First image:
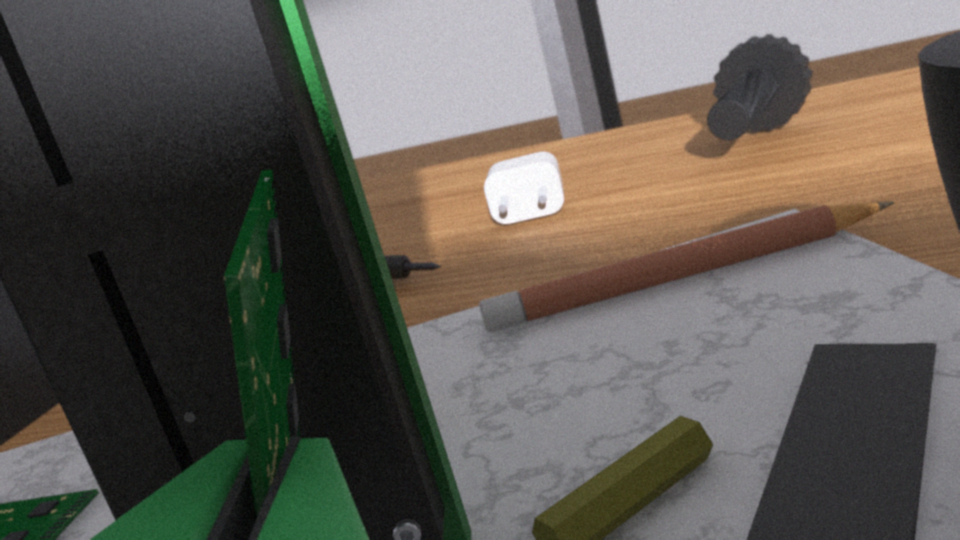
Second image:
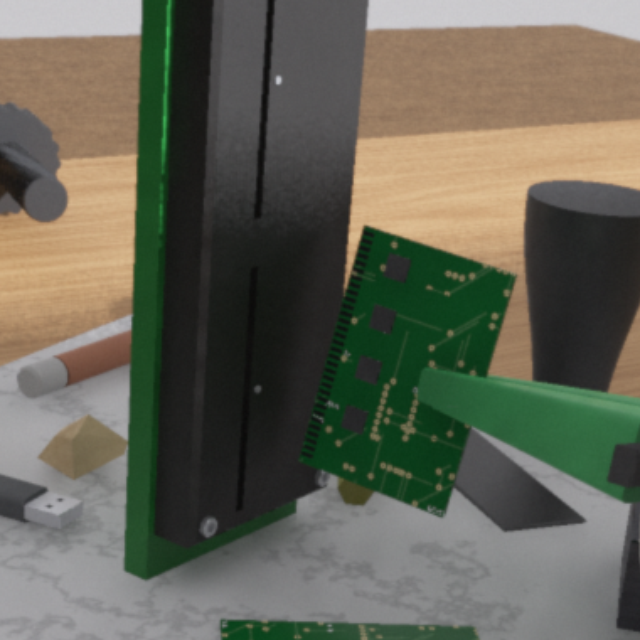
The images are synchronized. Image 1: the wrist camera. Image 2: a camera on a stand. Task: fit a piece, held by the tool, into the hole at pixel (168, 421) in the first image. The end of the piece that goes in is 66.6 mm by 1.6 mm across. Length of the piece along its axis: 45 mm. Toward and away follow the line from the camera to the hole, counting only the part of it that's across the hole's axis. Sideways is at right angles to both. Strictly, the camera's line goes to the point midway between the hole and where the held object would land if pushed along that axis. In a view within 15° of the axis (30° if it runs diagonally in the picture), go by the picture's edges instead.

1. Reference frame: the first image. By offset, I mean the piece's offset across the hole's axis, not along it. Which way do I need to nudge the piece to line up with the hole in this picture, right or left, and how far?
Left, 12 mm
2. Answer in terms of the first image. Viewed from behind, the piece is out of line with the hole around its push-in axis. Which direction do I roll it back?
Counterclockwise
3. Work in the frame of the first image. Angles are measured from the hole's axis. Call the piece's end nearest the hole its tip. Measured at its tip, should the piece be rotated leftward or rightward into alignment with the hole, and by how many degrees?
Rightward, 8°
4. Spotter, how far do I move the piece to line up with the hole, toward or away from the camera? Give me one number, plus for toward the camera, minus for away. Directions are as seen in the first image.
-26 mm
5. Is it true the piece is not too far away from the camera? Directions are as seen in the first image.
Yes
